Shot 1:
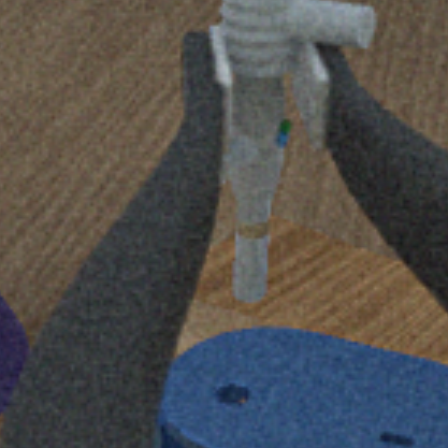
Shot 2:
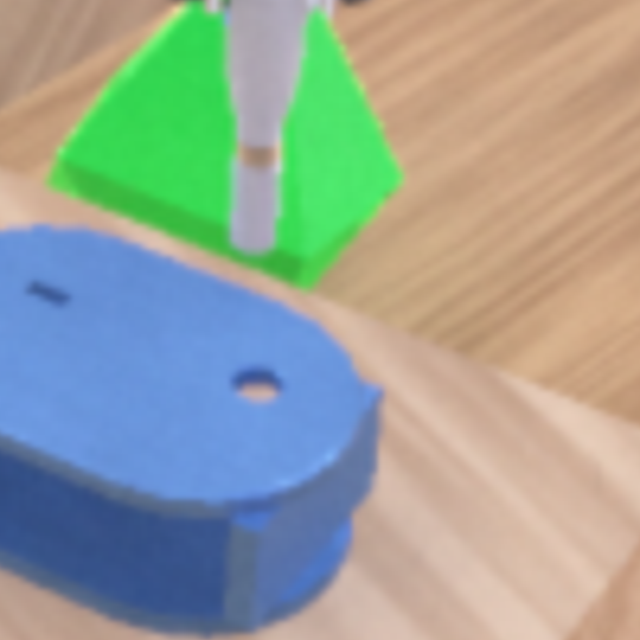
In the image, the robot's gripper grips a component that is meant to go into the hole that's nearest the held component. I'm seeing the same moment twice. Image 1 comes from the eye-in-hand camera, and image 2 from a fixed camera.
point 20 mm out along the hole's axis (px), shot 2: (269, 216)
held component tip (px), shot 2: (252, 239)
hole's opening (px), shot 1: (232, 393)
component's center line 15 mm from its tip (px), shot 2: (261, 109)
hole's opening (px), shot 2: (258, 381)

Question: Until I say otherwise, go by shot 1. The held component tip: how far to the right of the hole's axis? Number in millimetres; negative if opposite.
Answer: +1.4
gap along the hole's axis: 17.2 mm
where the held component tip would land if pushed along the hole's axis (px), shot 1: (243, 392)

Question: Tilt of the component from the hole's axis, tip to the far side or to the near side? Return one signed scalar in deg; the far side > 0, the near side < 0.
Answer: 0

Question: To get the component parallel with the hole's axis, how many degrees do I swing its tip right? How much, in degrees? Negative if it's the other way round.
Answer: 0
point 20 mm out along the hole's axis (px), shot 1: (239, 276)
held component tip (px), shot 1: (249, 294)
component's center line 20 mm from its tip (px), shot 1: (255, 162)
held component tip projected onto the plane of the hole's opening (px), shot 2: (243, 381)
